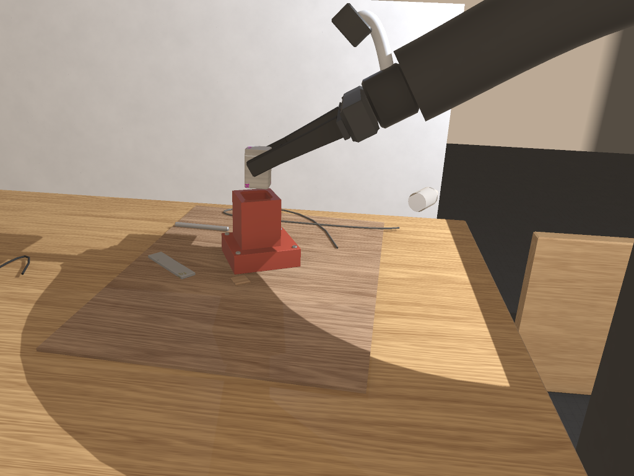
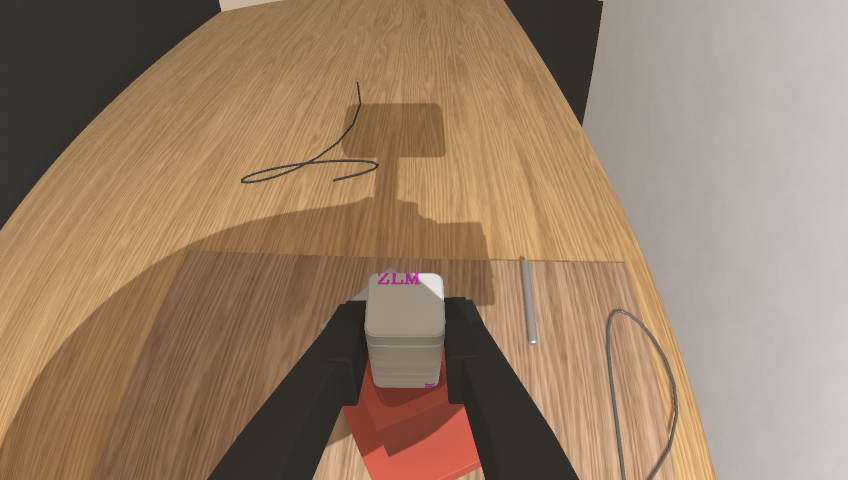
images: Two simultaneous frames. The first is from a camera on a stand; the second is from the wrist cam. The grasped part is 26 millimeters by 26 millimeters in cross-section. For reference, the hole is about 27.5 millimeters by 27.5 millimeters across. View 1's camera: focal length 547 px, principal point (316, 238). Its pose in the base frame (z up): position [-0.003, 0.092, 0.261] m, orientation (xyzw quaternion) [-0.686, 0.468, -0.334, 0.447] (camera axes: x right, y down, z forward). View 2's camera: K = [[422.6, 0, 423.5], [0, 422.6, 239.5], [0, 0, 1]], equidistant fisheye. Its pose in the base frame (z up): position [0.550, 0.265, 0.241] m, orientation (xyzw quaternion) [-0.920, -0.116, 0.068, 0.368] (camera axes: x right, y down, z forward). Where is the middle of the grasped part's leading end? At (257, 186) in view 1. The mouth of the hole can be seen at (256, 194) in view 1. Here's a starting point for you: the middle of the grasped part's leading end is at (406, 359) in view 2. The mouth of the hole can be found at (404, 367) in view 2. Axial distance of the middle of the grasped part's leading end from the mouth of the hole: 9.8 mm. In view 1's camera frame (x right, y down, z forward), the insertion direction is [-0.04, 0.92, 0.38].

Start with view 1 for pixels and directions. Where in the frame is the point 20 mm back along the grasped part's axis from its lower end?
(258, 167)

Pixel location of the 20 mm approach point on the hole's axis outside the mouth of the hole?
(256, 177)

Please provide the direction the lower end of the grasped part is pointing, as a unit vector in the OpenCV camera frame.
[-0.05, 0.95, 0.32]

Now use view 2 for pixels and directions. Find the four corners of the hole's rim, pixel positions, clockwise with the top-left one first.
(363, 353), (420, 331), (447, 380), (387, 406)

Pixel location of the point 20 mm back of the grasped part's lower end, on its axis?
(405, 335)

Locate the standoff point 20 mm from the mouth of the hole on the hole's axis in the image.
(400, 344)

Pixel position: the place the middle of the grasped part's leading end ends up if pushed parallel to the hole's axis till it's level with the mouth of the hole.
(407, 370)

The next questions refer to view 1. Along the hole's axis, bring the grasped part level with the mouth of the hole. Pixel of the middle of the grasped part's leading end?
(257, 194)

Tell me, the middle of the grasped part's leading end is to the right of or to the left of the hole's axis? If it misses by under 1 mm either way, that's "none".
right

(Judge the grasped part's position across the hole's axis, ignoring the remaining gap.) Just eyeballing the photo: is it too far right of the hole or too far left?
It's too far right.

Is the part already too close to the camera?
No

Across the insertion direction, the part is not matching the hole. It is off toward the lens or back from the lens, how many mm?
Back from the lens, 1.2 mm.

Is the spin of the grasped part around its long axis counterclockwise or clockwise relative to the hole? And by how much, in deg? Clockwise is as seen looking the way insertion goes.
24 degrees clockwise

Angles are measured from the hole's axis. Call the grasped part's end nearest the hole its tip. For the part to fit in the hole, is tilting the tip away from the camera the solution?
Yes

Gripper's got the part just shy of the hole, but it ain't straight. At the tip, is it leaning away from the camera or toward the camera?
Toward
